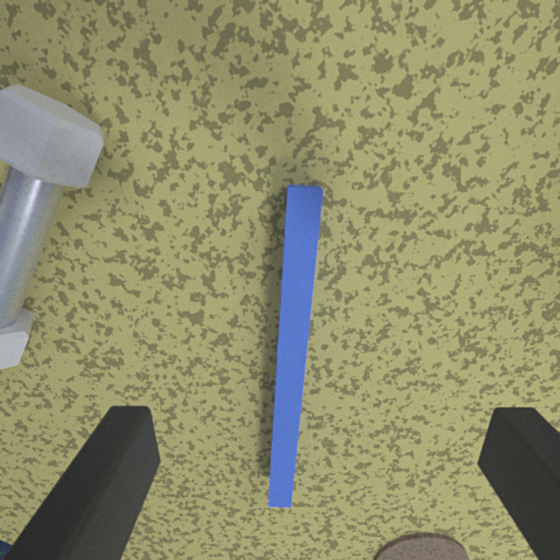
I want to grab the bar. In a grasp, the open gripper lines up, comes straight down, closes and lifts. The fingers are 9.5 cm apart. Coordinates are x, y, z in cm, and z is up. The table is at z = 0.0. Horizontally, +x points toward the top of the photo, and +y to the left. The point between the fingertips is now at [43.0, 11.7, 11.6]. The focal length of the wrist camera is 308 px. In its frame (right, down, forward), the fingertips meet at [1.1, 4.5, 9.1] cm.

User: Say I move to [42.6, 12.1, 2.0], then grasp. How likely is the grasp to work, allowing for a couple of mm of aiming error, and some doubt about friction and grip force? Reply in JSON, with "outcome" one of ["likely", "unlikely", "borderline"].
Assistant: {"outcome": "borderline"}

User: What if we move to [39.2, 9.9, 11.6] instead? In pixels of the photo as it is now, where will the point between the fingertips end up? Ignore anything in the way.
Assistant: [368, 519]

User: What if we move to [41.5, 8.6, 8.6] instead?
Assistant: [385, 402]
